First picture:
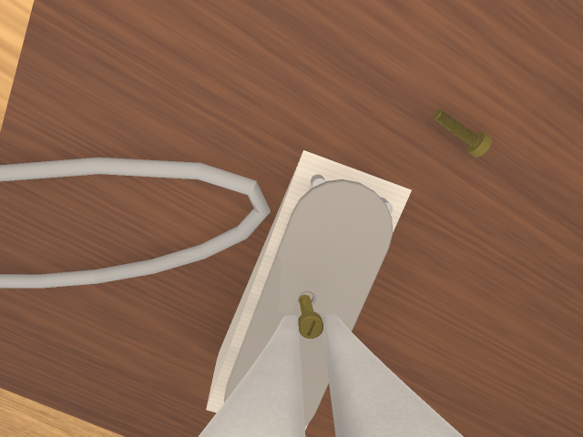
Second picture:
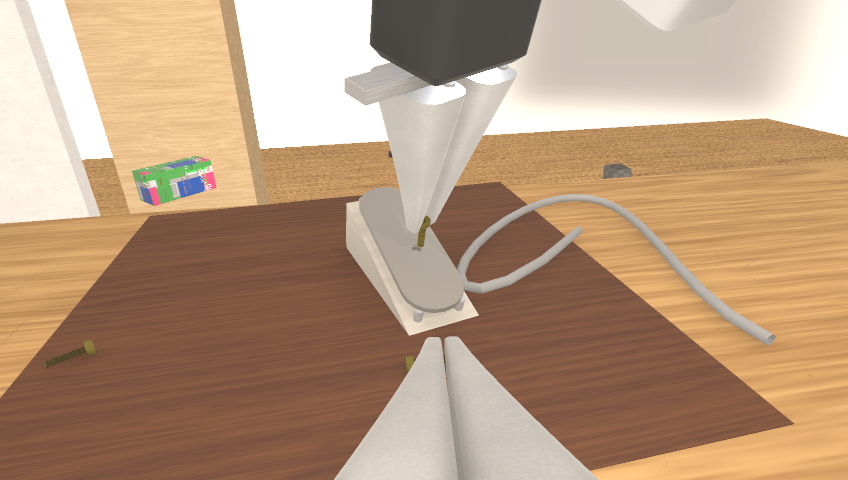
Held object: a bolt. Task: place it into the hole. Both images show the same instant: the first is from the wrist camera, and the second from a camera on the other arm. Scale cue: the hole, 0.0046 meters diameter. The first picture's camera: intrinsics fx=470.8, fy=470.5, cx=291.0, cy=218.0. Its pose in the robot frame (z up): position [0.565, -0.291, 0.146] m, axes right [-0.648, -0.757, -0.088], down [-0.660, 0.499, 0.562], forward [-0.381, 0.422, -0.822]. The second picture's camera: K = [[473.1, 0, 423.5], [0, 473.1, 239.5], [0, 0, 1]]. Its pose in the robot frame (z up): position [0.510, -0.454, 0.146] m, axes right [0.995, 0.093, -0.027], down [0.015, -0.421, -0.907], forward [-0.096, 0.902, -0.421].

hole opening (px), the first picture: (307, 299)
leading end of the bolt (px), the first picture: (304, 299)
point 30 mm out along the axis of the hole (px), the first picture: (314, 344)
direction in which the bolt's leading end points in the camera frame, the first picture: [-0.07, -0.26, 0.96]
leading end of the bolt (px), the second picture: (420, 244)
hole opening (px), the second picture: (416, 248)
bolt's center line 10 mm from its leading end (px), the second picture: (422, 232)
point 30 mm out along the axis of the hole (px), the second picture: (422, 208)
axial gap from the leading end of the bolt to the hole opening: 3.6 mm
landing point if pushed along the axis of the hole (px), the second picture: (419, 249)
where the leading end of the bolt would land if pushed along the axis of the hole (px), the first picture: (304, 295)
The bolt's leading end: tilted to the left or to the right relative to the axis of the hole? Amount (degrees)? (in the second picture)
1 deg right
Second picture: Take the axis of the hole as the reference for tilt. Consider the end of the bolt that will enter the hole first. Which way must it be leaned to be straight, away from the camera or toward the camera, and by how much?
Toward the camera, 2°
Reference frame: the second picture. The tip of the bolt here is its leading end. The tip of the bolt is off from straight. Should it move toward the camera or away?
toward
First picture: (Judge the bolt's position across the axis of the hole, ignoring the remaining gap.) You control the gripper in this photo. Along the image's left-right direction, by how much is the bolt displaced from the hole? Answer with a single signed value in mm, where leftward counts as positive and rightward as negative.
+0.9 mm
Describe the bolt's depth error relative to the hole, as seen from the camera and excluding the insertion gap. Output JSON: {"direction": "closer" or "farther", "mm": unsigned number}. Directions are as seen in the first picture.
{"direction": "closer", "mm": 1.7}
